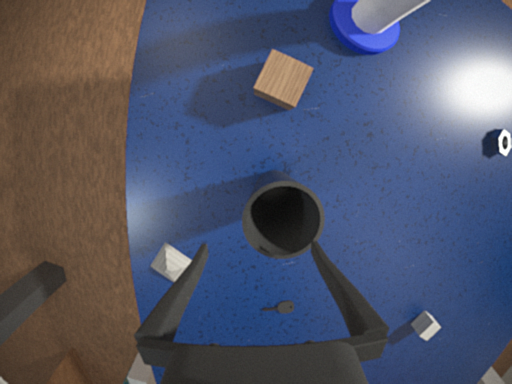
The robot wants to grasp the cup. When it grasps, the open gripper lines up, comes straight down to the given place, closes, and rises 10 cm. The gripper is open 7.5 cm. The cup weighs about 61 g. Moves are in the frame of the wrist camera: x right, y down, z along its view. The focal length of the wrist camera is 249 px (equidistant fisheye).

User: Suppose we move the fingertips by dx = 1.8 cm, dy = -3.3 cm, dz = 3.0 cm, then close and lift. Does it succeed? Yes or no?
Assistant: Yes

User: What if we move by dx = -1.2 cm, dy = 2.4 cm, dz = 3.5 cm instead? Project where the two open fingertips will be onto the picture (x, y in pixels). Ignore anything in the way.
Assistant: (202, 266) and (287, 265)

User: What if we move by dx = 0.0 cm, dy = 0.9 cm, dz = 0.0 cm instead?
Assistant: (208, 261) and (310, 258)

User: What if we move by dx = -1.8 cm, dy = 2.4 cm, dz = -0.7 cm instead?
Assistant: (183, 282) and (286, 281)

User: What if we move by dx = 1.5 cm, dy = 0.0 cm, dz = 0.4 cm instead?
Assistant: (228, 249) and (328, 245)

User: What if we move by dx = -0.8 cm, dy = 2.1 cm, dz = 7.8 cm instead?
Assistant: (215, 252) and (287, 250)

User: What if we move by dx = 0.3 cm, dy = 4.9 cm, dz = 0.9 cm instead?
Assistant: (216, 305) and (309, 302)

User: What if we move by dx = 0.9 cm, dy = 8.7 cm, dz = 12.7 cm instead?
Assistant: (235, 292) and (293, 290)

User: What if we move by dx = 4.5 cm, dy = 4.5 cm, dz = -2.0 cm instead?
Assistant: (270, 319) and (371, 308)
